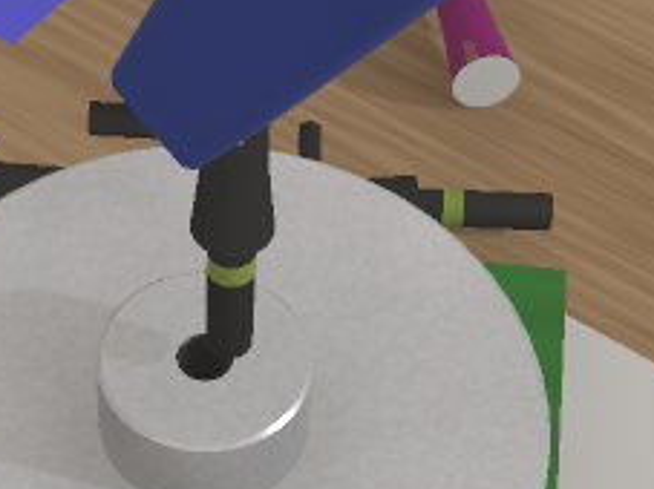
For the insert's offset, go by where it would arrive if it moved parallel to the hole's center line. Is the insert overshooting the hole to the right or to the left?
right
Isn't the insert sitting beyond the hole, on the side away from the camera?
No
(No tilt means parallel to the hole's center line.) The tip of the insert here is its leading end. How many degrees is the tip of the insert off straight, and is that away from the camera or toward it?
4.3°, toward the camera
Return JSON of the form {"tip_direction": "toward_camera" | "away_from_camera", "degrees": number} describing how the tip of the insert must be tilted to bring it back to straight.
{"tip_direction": "away_from_camera", "degrees": 4.3}
